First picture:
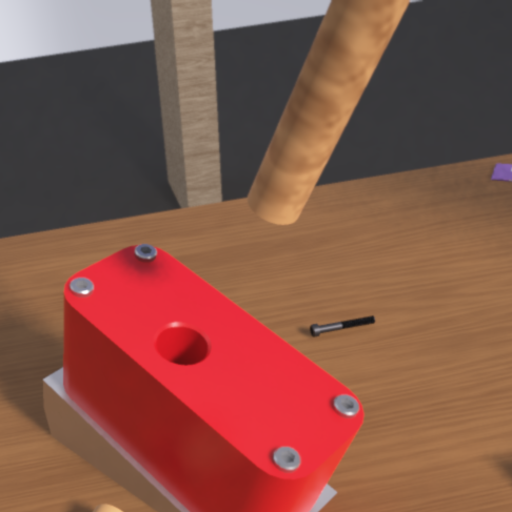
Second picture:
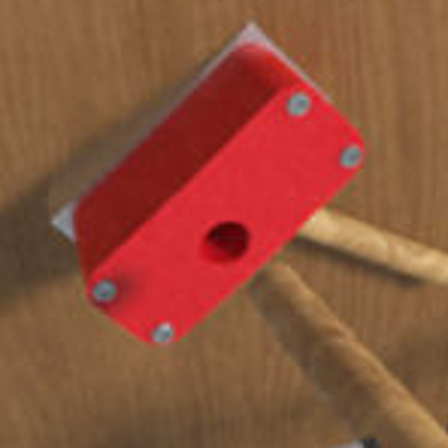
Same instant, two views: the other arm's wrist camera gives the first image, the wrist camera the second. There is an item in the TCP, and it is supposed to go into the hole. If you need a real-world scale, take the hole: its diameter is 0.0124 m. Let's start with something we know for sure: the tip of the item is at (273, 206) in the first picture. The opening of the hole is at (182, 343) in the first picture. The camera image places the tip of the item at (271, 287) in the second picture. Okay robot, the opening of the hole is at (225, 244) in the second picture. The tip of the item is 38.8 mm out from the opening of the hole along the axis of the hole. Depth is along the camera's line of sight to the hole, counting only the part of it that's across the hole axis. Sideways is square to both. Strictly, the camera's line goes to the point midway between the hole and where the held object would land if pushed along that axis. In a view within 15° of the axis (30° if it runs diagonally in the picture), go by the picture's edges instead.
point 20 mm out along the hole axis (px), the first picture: (195, 279)
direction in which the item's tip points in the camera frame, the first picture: [-0.25, 0.59, 0.77]
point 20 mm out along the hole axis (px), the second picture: (248, 287)
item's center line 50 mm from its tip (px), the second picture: (383, 418)
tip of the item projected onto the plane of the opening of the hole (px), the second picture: (221, 202)
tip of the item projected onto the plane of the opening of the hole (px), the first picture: (233, 341)

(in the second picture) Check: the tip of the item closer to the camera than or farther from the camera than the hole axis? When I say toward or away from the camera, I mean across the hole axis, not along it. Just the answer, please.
closer

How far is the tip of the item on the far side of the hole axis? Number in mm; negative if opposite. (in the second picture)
-11.6

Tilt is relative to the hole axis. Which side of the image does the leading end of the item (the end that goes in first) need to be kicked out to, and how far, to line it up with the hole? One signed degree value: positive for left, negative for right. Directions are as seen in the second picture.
-5.3°

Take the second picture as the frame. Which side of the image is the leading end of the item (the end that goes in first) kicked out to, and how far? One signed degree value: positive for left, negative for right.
5.3°

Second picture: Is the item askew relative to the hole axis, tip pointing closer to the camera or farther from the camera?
farther

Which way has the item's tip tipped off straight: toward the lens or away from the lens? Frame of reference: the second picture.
Away from the lens, by 5.5°.
